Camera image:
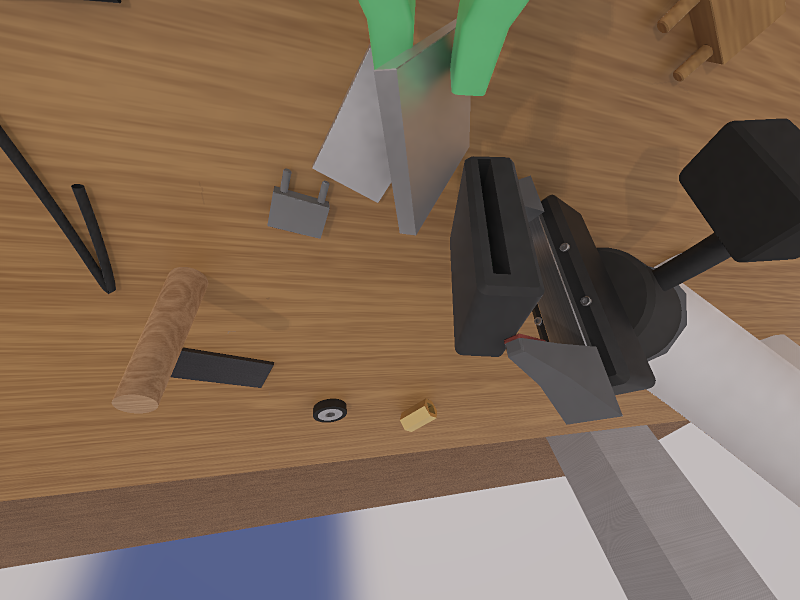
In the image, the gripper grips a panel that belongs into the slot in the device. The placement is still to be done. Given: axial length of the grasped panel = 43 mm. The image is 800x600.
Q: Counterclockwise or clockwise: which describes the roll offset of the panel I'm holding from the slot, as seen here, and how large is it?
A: Clockwise, 19°.

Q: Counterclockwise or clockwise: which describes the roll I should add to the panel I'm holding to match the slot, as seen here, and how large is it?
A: Counterclockwise, 19°.

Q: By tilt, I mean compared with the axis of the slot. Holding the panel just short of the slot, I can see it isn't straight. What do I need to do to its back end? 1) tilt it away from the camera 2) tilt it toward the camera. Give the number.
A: 2

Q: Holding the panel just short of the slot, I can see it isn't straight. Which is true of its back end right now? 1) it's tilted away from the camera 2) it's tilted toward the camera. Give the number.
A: 1

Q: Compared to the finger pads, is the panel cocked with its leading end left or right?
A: Right

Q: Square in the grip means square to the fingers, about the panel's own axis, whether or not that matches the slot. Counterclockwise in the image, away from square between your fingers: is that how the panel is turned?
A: No

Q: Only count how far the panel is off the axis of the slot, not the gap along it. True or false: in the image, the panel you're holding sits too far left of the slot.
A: True

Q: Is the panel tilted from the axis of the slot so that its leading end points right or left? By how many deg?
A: 10° right

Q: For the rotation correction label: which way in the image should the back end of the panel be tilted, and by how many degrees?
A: Right, 10°
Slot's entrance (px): [491, 208]
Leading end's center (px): [440, 183]
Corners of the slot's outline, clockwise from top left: [477, 158], [490, 159], [511, 274], [493, 273]
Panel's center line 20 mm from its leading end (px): [437, 126]
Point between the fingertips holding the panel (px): [430, 76]
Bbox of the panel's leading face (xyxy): [399, 146, 469, 236]
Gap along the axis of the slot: 1.06 cm
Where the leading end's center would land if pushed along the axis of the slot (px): [437, 205]
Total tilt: 13°
